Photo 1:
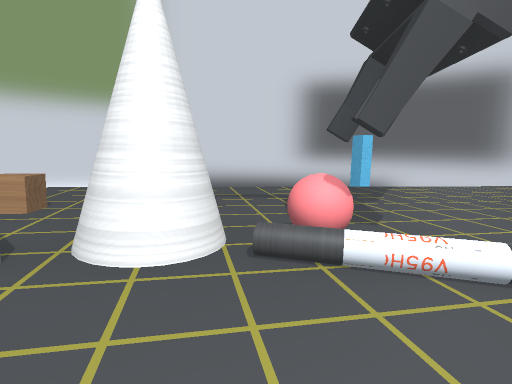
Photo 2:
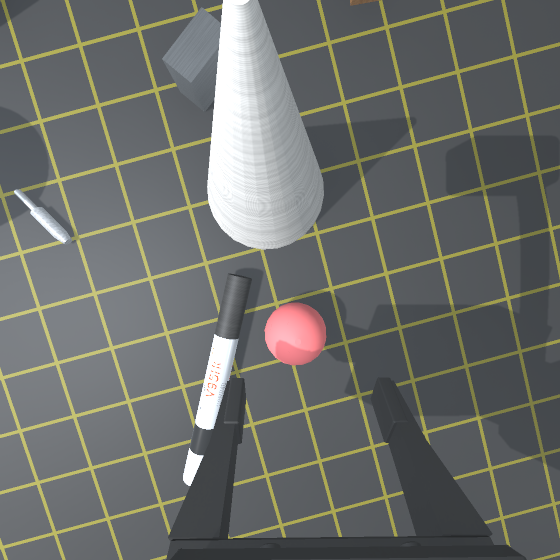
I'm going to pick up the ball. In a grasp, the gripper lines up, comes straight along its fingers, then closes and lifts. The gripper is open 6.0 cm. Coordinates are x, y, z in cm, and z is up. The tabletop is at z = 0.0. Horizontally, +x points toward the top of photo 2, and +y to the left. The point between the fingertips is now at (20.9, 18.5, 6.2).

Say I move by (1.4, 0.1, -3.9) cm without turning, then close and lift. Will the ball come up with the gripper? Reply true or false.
true

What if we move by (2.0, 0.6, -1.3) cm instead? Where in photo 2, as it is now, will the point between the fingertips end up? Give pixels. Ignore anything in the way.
(294, 339)

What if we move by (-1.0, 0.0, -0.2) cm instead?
(310, 407)

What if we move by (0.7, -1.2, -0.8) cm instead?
(330, 368)

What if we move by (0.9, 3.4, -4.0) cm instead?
(246, 345)
